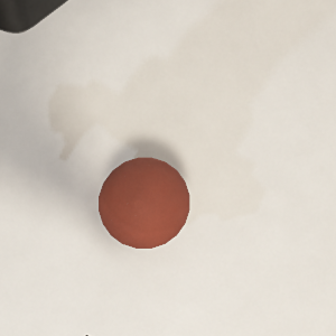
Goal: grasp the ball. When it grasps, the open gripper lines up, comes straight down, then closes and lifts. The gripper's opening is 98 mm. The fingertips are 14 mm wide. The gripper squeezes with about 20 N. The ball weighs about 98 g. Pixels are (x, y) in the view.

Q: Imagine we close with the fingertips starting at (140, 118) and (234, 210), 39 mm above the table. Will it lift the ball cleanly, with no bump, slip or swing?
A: No.
